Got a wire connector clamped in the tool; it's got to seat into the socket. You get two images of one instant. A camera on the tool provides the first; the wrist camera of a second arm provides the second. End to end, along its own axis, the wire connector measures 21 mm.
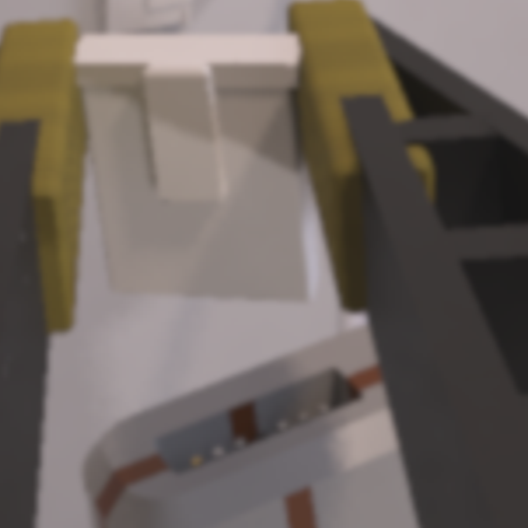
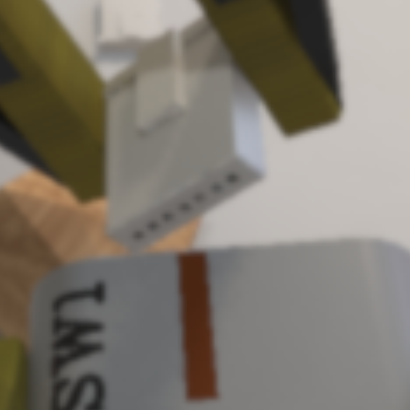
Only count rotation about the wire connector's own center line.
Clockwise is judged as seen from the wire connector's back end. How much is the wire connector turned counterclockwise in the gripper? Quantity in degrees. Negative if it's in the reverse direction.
-15
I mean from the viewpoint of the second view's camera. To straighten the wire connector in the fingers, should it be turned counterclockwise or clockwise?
clockwise
